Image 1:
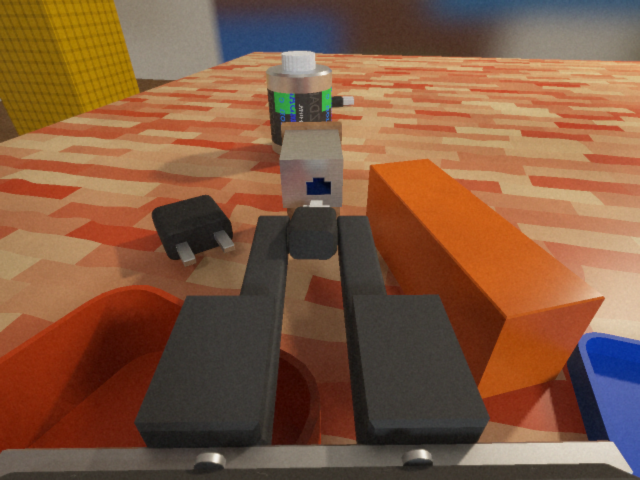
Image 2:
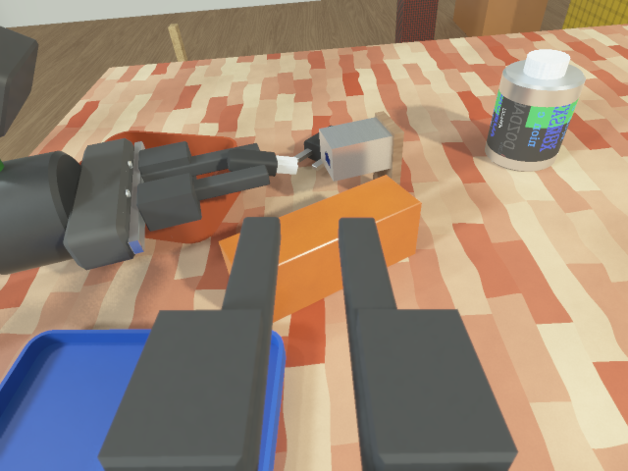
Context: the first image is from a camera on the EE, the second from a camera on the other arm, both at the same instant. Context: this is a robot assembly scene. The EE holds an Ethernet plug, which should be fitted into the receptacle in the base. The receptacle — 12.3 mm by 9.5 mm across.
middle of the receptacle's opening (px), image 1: (318, 188)
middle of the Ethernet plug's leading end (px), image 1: (316, 212)
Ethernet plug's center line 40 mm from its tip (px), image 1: (312, 239)
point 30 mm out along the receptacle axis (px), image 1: (319, 220)
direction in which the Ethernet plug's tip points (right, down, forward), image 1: [0.02, -0.28, 0.96]
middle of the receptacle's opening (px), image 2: (327, 159)
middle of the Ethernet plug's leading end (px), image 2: (295, 166)
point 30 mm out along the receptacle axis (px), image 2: (287, 168)
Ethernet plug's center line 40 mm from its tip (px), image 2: (238, 161)
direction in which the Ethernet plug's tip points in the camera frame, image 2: [0.94, 0.02, 0.34]
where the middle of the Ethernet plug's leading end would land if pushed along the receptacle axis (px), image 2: (327, 159)
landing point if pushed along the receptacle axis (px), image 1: (316, 188)
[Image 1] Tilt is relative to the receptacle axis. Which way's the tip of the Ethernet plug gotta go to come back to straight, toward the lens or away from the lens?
Toward
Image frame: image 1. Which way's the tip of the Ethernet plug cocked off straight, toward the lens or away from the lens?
Away
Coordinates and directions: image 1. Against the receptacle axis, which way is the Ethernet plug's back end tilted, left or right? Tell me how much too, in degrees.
left, 2°
